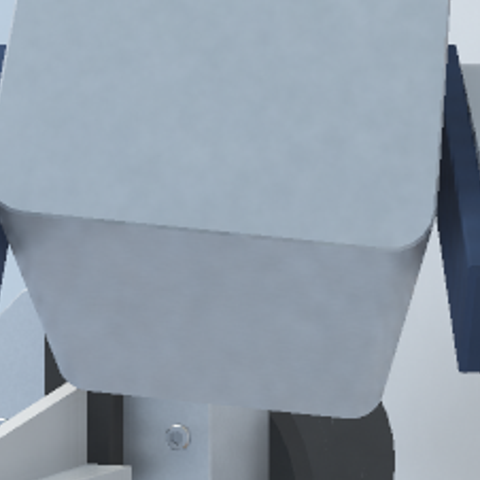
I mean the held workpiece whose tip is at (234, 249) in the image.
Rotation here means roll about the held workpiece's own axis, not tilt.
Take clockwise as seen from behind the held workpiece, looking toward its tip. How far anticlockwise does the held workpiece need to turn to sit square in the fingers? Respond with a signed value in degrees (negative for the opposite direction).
6.1

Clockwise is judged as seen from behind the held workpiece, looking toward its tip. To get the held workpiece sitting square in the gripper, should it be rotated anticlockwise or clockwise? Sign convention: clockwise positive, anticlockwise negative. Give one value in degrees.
-6.1
